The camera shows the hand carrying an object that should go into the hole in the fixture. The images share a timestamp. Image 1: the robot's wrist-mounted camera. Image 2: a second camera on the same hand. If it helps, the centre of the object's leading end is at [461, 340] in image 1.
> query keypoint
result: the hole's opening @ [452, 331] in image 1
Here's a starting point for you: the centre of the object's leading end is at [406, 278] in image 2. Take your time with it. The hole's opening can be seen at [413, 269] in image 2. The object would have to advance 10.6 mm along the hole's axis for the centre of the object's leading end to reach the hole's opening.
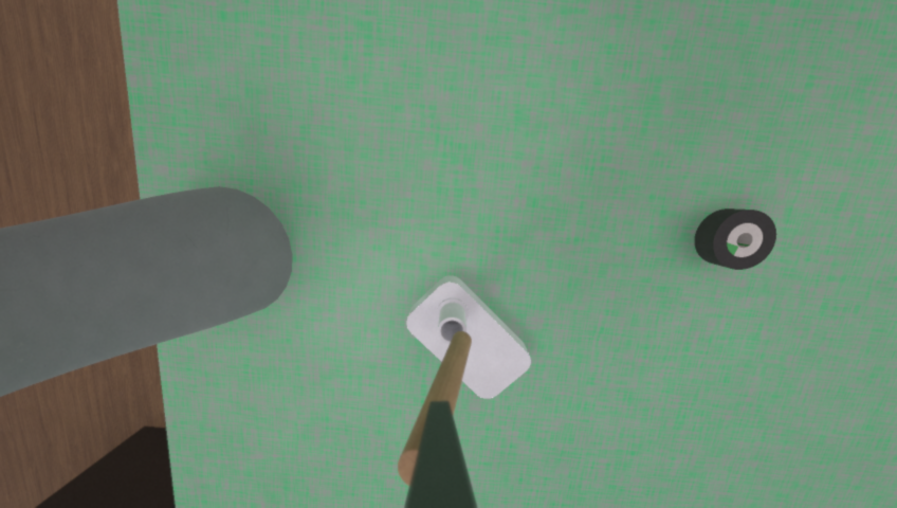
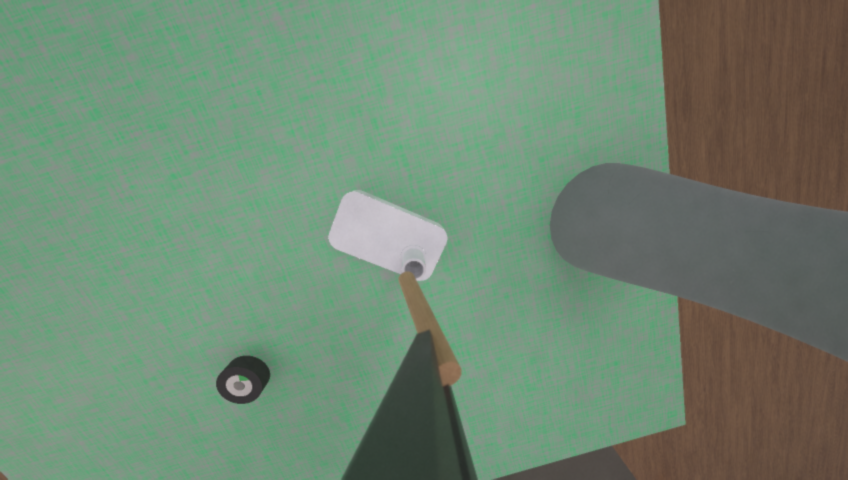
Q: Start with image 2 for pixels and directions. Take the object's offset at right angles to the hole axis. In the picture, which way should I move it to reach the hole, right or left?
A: right
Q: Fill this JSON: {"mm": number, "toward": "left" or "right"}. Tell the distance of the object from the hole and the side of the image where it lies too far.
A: {"mm": 4.8, "toward": "left"}
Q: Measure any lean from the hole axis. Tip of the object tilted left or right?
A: Left
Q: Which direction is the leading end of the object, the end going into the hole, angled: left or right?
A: left
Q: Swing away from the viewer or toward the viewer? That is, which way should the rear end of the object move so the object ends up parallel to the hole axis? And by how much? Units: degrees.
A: Toward, 2°
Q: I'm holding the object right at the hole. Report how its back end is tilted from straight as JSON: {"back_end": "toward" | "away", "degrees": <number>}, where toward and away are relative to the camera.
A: {"back_end": "away", "degrees": 2}
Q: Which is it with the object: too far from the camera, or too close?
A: Too far from the camera, 1.8 mm.
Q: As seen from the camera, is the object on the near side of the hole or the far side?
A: far
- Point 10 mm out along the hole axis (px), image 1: [451, 339]
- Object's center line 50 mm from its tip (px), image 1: [442, 395]
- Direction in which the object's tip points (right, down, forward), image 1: [0.18, -0.10, 0.98]
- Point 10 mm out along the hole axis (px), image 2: [414, 275]
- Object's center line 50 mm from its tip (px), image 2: [425, 323]
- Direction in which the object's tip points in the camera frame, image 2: [-0.23, -0.28, 0.93]
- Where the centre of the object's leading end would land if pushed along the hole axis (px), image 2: [406, 272]
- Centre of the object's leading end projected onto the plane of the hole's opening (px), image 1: [461, 331]
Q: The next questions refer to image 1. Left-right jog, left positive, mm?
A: 5.1 mm
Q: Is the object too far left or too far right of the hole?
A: right
